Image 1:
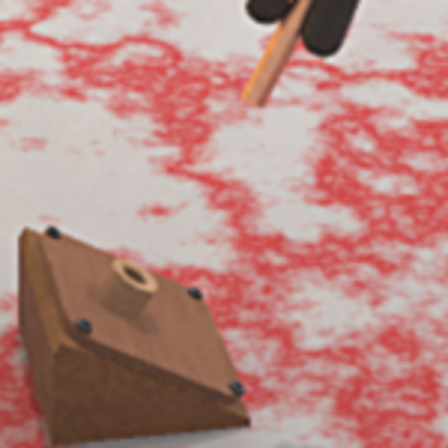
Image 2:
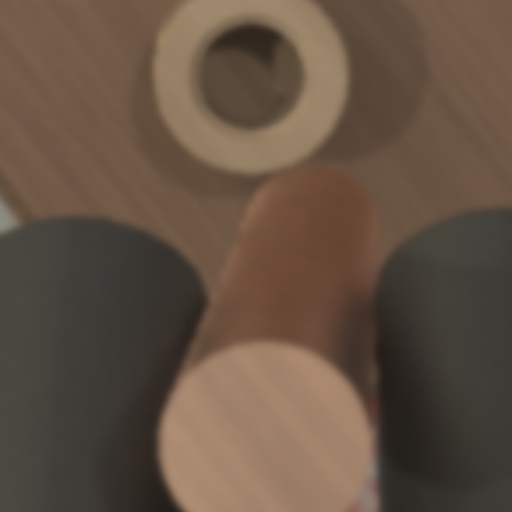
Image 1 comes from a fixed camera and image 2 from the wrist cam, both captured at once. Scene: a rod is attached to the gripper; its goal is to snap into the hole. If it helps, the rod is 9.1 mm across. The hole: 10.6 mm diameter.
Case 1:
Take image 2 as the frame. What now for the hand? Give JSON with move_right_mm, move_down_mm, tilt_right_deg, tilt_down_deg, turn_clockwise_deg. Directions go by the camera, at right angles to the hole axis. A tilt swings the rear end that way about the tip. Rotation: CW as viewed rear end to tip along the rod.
{"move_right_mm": -0.1, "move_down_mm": -3.5, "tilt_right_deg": 6, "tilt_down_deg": 0, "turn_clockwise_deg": 0}
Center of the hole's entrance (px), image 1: (136, 274)
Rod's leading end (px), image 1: (252, 101)
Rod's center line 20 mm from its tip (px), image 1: (279, 51)
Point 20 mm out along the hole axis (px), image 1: (164, 232)
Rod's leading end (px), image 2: (312, 232)
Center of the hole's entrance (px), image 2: (252, 77)
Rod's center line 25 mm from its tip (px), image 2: (297, 299)
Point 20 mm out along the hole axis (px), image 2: (263, 96)
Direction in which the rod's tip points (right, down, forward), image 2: [0.02, -0.21, 0.98]
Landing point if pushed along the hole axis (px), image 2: (253, 113)
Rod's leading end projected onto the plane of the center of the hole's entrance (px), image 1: (133, 276)
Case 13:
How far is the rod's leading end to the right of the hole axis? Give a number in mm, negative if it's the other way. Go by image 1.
0
